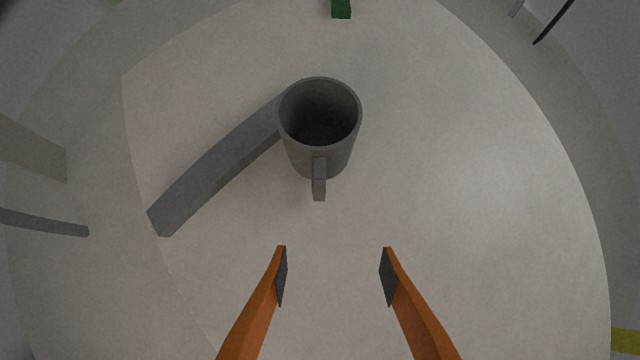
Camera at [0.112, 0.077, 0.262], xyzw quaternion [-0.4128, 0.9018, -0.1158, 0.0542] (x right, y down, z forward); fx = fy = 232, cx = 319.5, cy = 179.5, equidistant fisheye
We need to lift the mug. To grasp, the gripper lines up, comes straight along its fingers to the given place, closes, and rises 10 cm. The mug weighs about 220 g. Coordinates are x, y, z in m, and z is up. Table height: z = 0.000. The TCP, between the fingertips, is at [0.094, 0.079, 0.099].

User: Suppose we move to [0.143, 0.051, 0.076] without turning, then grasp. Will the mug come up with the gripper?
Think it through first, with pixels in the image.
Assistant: Open fingertips: [279, 188] and [358, 190]
Their height above the table: 0.076 m
Way in: clear.
The fingers overlap it by 0.004 m from their tips.
Width at the pads: 0.011 m
Once gripped, the pads press on it head-on.
Weight: about 220 g
Center of mass: [319, 141]
The pads can hold that.
Answer: Yes

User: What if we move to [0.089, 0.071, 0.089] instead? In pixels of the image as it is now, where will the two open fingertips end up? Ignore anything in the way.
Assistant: [301, 255] and [388, 256]

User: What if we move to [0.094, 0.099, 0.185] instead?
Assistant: [212, 307] and [399, 315]
